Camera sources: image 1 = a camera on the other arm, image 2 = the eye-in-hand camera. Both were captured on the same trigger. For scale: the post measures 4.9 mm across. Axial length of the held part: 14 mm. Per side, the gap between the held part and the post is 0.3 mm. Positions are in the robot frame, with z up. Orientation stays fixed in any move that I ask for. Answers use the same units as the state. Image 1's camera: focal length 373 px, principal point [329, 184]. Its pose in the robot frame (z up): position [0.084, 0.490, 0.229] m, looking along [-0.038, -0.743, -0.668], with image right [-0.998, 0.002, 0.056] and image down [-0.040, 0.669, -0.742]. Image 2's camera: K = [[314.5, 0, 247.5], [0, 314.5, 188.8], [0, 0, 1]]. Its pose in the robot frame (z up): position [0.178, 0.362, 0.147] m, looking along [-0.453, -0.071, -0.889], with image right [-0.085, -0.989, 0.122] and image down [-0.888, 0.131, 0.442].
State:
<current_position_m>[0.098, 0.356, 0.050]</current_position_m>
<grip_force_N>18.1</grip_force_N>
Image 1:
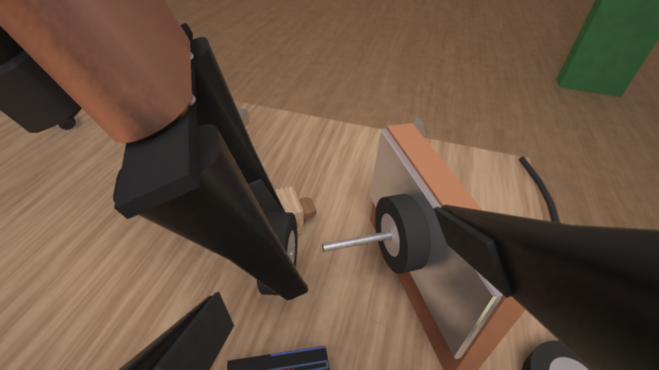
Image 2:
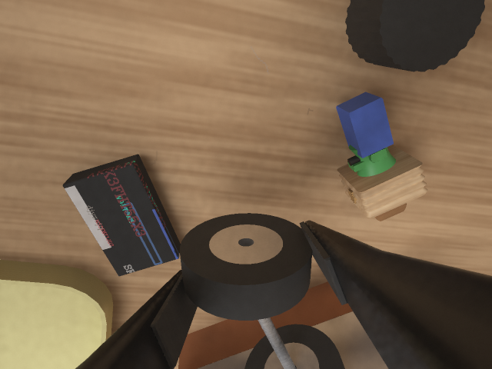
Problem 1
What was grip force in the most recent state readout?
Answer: 18.1 N
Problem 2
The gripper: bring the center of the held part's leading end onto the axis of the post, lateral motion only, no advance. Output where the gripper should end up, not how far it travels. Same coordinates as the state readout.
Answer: [0.098, 0.357, 0.052]
